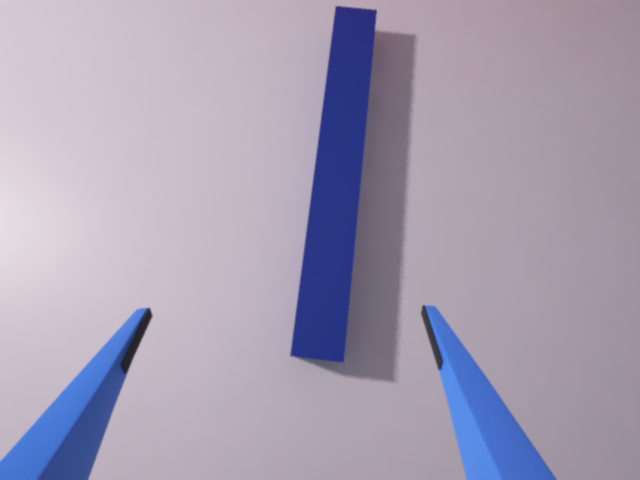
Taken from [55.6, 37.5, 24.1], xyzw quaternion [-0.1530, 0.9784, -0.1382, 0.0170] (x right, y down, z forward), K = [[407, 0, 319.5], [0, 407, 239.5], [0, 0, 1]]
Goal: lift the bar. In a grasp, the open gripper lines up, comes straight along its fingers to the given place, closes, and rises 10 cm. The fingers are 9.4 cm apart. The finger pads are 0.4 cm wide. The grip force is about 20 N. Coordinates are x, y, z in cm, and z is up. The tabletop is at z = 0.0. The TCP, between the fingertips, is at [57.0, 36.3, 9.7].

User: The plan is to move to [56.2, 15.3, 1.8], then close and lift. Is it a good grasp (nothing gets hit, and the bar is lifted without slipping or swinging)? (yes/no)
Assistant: no

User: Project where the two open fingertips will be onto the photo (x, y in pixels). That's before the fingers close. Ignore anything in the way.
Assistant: [338, 26] and [478, 25]

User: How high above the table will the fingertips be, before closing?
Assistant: 1.8 cm

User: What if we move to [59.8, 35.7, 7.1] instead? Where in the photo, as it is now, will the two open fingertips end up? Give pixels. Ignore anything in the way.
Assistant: [120, 284] and [344, 282]

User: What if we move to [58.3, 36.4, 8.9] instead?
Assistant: [128, 305] and [382, 303]

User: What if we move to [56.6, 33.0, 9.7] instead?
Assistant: [200, 229] and [454, 227]

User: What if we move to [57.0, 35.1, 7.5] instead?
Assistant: [184, 288] and [415, 286]

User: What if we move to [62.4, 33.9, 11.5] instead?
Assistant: [11, 186] and [295, 184]

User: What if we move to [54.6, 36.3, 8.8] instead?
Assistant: [224, 335] and [480, 332]
